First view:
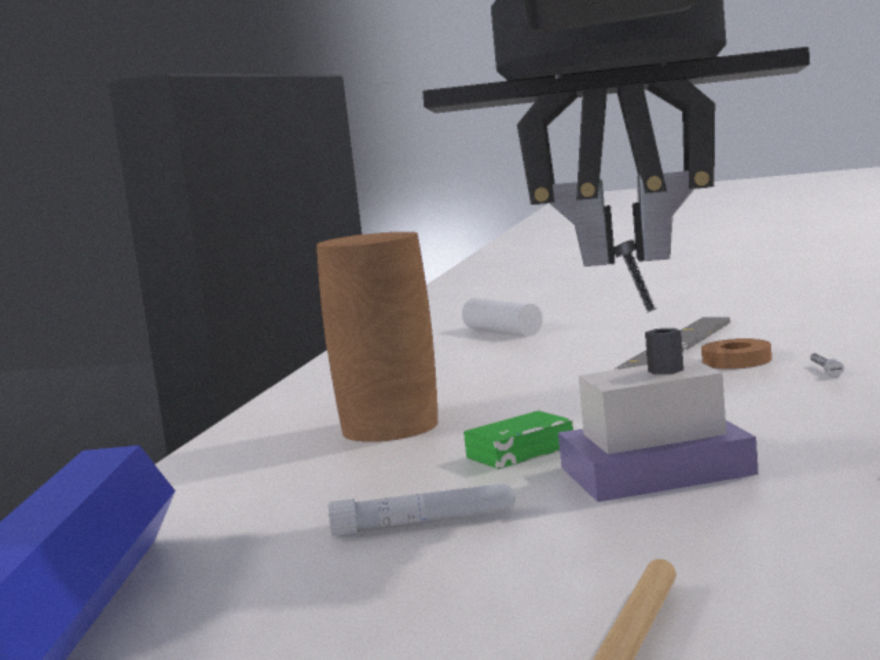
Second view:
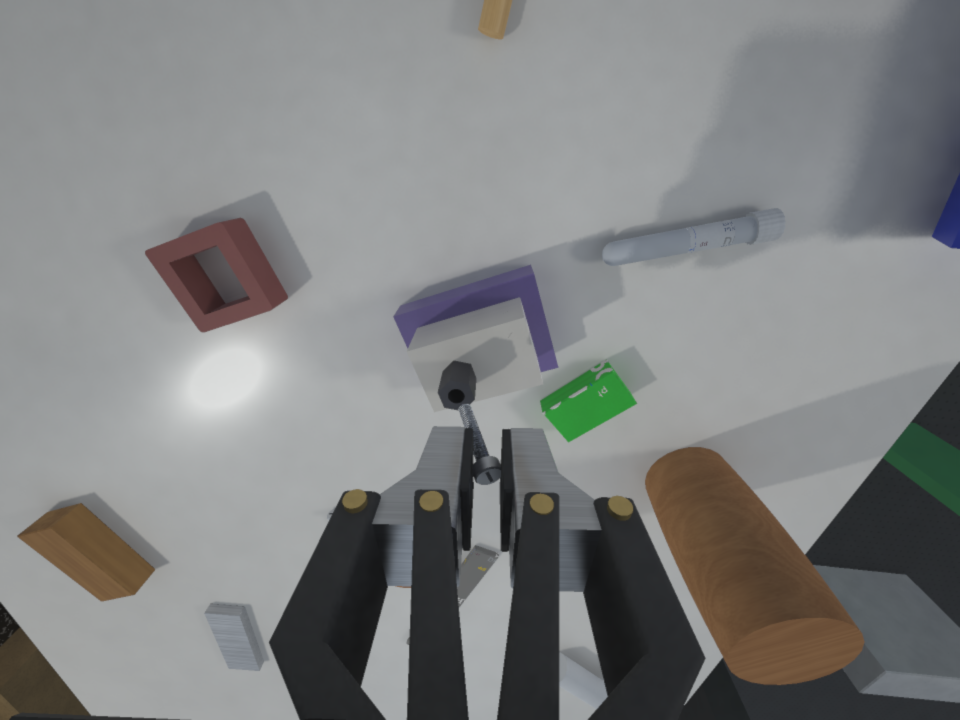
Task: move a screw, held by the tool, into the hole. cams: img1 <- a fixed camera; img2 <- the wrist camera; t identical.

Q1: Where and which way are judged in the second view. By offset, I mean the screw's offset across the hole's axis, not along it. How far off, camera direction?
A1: 0.8 mm too close to the camera.
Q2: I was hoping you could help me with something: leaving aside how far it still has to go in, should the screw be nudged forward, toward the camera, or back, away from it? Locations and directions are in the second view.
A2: back
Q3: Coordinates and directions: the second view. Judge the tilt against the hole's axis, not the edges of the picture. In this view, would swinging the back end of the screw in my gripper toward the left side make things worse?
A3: No
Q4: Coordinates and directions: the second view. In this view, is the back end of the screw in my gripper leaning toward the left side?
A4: No
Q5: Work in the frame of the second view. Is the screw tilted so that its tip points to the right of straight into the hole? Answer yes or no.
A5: no
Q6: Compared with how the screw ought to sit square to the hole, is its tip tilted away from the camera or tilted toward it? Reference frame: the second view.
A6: Toward it
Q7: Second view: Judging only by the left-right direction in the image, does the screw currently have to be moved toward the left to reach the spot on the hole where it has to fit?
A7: Yes
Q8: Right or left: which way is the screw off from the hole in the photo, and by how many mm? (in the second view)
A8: Right, 3.0 mm
